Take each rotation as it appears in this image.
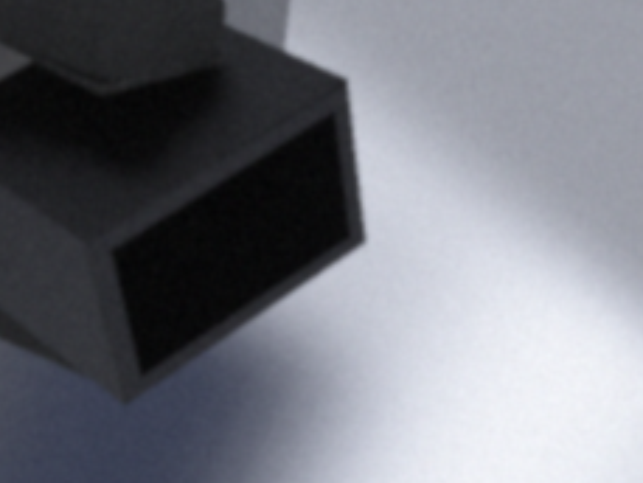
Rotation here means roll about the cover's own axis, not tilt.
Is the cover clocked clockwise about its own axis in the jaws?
no
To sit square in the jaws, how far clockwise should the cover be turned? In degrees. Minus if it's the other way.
17
